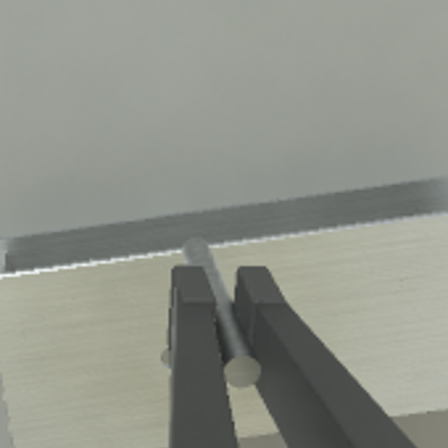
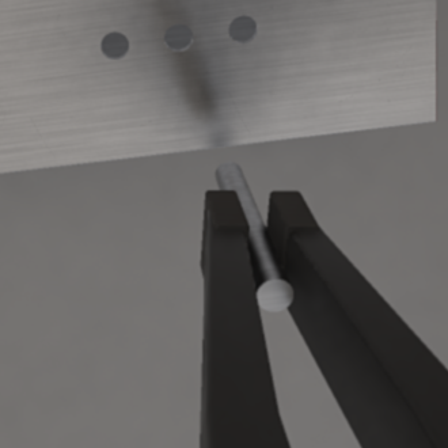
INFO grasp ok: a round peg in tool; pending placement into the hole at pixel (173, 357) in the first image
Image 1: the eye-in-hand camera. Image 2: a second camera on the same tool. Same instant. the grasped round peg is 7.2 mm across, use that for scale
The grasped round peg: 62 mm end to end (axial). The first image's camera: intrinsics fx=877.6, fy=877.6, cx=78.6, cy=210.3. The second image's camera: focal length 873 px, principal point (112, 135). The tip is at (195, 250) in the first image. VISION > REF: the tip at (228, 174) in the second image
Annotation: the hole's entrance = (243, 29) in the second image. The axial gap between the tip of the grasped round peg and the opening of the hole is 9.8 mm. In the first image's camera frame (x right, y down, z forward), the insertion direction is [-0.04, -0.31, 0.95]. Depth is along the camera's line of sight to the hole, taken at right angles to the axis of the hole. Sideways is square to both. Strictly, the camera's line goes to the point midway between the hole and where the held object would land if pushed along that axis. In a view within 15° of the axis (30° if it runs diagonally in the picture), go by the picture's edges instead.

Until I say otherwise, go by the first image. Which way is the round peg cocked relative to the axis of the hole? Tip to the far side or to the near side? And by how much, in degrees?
near side, 1°
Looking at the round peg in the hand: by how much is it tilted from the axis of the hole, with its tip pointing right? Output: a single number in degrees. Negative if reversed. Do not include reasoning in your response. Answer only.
2
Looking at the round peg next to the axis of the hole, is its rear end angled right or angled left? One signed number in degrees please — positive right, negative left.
-2
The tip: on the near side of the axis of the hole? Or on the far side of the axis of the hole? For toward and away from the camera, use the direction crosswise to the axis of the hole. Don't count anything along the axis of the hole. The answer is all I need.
near side
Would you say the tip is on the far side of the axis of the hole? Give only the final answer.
no
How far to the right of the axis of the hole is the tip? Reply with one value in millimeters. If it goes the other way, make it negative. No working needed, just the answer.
15.9
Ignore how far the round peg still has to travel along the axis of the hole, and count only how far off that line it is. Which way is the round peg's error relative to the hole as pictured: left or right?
Right
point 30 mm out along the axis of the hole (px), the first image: (191, 414)
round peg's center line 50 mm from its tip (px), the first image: (231, 343)
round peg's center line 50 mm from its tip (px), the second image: (264, 267)
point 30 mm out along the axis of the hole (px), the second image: (261, 64)
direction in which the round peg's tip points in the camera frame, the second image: [-0.02, -0.34, 0.94]
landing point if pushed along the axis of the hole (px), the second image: (224, 159)
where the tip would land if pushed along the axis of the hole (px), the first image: (189, 237)
